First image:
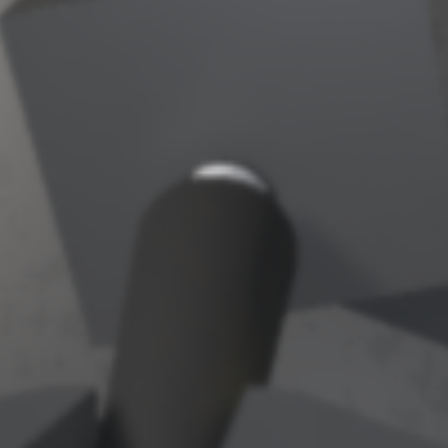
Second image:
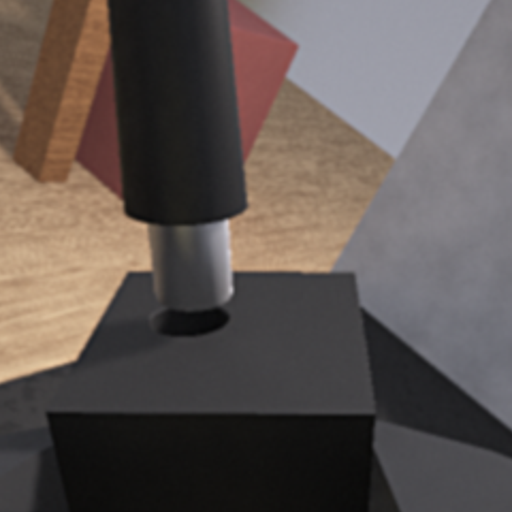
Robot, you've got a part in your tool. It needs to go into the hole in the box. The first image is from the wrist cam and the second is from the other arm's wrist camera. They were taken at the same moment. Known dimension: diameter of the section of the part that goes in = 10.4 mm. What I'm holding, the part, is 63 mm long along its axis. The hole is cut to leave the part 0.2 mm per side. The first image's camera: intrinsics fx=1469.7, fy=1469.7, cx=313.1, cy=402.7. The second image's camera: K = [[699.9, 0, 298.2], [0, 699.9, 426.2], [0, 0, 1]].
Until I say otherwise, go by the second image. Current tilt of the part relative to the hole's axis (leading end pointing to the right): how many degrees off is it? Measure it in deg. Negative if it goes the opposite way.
0
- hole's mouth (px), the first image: x=226, y=212
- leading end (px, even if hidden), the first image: x=225, y=213
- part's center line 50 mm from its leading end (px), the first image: x=177, y=436
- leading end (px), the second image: x=194, y=295
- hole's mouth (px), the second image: x=188, y=319
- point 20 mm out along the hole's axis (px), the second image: x=174, y=170
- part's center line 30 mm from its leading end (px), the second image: x=171, y=46
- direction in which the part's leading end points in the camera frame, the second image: [0.00, 0.83, 0.55]
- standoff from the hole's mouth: 4 mm
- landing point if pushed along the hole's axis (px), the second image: x=196, y=320
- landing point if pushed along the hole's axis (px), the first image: x=227, y=202
